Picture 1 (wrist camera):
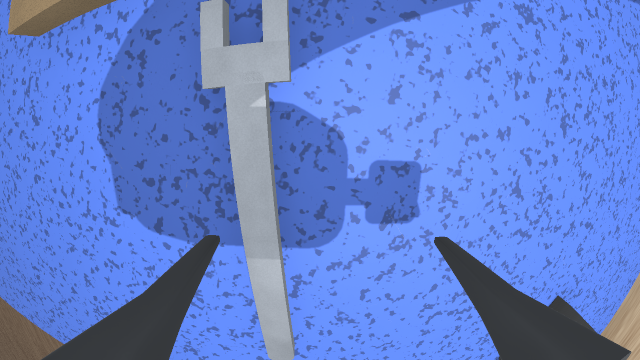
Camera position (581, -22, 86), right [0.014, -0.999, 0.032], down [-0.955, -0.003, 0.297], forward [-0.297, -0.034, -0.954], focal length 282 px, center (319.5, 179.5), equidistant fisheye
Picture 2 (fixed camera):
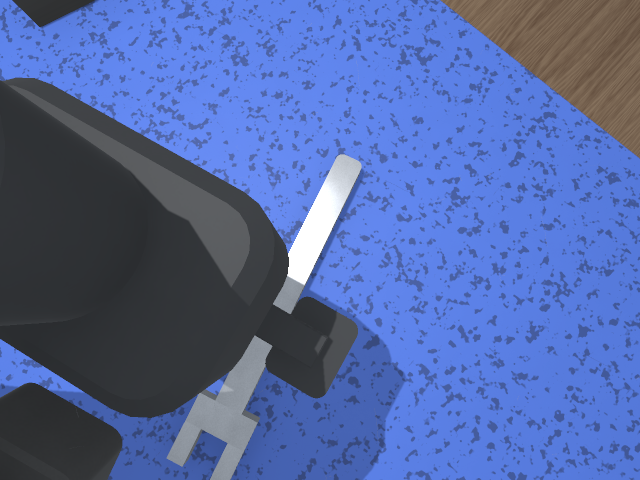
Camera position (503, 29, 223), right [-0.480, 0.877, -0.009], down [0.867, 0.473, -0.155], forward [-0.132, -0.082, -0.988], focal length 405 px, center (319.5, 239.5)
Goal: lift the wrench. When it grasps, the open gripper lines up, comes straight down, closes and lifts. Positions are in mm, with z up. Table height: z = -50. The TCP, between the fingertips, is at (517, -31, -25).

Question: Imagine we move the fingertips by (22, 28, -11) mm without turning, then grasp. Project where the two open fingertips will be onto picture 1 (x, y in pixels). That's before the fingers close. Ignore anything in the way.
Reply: (169, 185) and (378, 189)

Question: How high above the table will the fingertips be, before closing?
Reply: 14 mm

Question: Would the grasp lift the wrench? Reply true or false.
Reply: false

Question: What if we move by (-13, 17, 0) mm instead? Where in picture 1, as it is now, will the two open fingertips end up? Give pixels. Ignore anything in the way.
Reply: (192, 260) and (398, 265)

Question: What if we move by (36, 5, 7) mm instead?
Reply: (194, 168) and (443, 173)

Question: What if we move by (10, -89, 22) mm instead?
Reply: (430, 241) and (581, 227)
